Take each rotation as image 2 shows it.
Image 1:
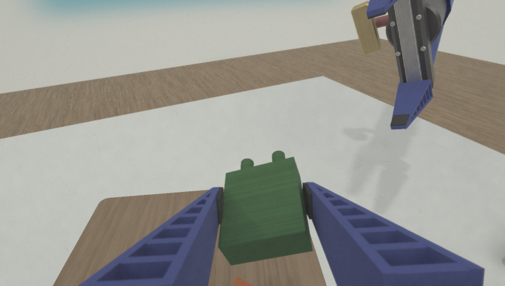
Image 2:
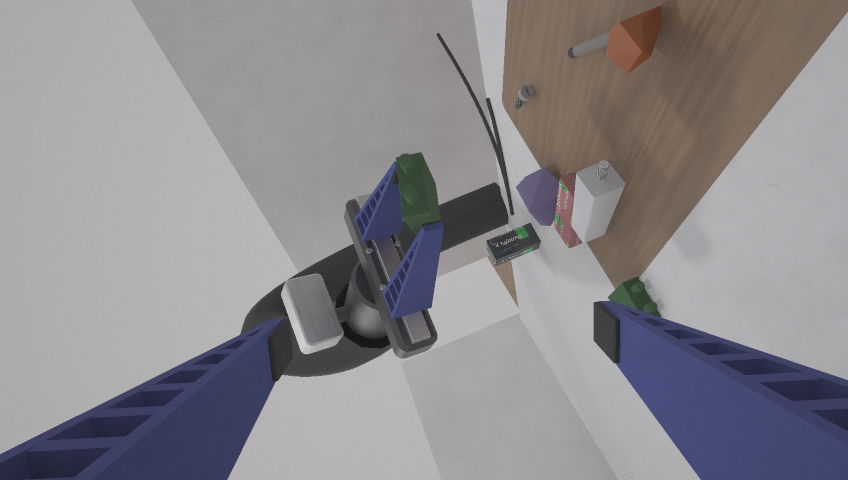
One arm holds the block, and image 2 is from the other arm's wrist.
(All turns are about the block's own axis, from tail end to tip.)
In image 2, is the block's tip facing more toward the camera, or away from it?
toward

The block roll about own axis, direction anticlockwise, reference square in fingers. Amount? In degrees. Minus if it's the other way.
-16

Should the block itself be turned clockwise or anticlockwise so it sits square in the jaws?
anticlockwise
